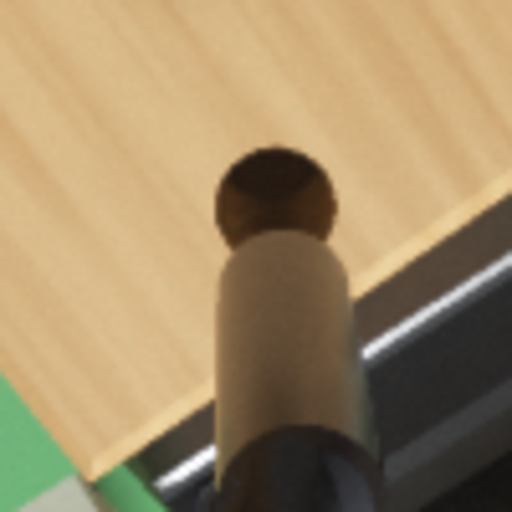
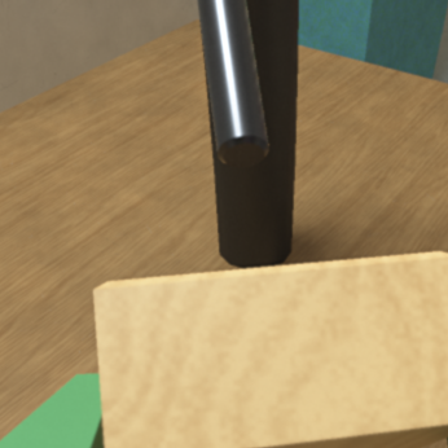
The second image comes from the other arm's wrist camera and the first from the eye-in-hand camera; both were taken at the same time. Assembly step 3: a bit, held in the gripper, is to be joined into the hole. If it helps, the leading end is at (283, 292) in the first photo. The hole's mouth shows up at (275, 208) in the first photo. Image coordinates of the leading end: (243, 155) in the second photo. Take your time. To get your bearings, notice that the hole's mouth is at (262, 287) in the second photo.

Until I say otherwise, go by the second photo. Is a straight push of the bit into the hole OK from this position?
Yes. It's lined up and straight, so guide it straight in.
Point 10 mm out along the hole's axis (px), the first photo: (279, 253)
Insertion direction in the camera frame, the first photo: [-0.04, -0.38, 0.92]
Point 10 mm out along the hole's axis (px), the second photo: (251, 211)
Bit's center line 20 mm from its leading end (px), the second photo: (224, 21)
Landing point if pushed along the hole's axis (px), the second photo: (262, 287)
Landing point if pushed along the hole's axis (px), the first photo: (275, 208)
